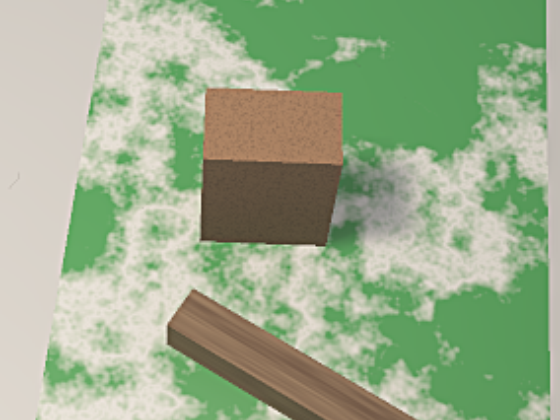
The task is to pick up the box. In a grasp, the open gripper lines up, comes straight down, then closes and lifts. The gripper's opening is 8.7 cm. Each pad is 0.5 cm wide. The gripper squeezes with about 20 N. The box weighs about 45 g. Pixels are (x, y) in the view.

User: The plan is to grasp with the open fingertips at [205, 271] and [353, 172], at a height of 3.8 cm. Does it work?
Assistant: No
